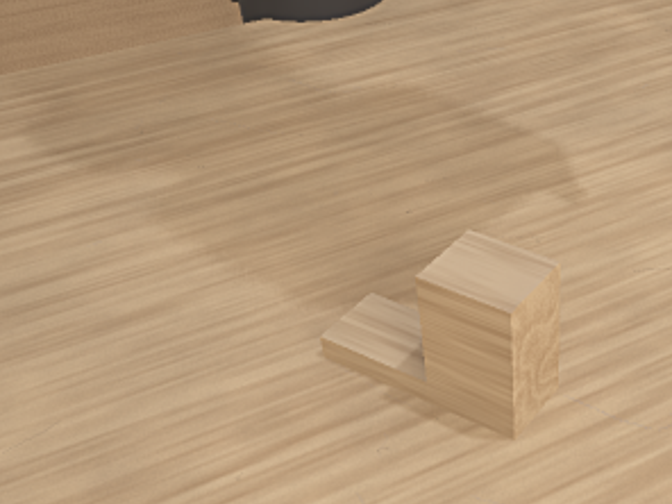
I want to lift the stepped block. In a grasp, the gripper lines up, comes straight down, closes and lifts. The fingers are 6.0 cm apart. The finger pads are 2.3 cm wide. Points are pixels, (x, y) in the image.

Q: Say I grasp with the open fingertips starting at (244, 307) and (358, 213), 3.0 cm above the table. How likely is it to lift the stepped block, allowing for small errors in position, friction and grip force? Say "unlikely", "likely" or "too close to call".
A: unlikely
